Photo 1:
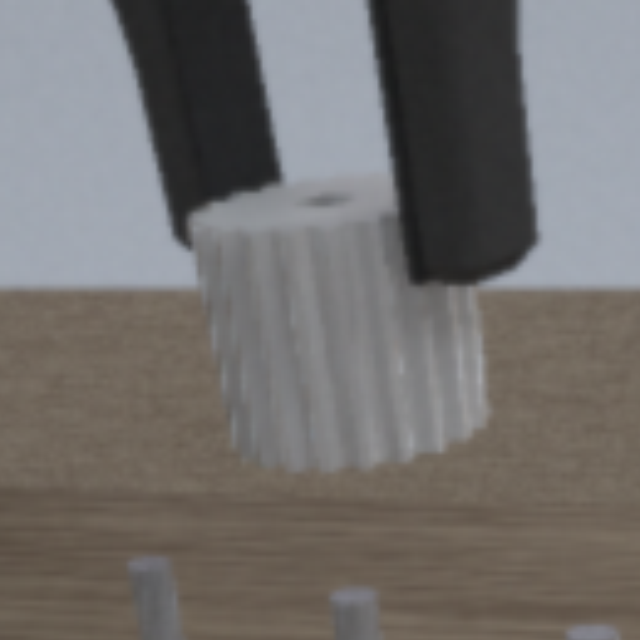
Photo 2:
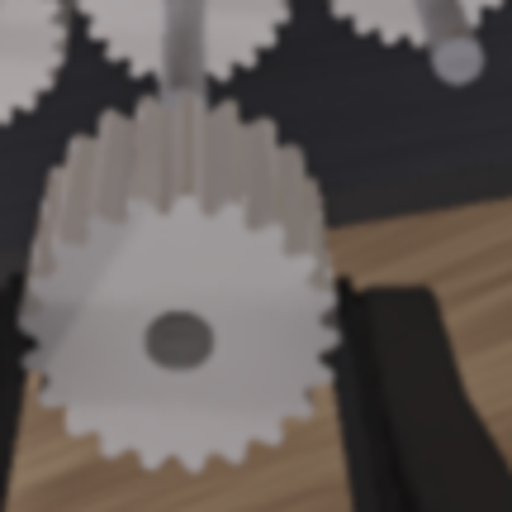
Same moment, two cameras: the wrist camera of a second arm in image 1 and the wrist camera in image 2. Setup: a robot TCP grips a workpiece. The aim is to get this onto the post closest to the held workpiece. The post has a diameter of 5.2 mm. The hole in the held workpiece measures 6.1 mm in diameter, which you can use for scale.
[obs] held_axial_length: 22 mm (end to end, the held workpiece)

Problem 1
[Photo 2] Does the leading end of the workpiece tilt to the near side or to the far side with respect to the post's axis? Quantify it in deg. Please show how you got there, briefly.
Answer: If it were straight, the workpiece would be seen about 32° from end-on
It's seen about 27° from end-on
Its tail end leans 32 - 27 = 5° to the near side, so its leading end points to the far side
So: 5° to the far side

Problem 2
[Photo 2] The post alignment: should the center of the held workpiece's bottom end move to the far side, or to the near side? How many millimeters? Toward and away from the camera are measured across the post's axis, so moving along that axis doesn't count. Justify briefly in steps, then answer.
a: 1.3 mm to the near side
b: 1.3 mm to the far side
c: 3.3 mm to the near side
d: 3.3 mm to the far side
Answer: Photo 2: leading end at (182, 223), post at (183, 110)
Photo 1: leading end at (361, 428), post at (353, 595)
Let g be the gap along the axis, d the offset away from photo 2's camera, and s the offset to the right in photo 2
s ≈ 0.0 mm
In photo 2 it looks 11.0 mm out along the axis: 0.47 g + 0.88 d = 11.0
In photo 1 it looks 17.0 mm out along the axis: 0.95 g + 0.2 d + 0.24 s = 17.0
Solving: g = 17.2 mm, d = 3.3 mm
So: c
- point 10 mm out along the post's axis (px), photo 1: (344, 504)
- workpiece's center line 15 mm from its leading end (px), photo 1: (337, 275)
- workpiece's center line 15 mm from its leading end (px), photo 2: (180, 301)
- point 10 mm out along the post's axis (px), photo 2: (182, 157)
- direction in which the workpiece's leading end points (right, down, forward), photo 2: [0.01, -0.52, 0.85]
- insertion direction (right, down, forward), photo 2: [0.01, -0.59, 0.80]
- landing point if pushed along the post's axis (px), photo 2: (183, 139)
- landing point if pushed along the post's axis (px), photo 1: (375, 587)

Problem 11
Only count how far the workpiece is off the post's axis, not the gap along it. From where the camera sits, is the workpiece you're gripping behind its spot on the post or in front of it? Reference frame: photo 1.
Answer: Behind

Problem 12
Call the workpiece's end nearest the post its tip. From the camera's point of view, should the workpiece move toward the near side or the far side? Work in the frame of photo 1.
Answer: Toward the near side.
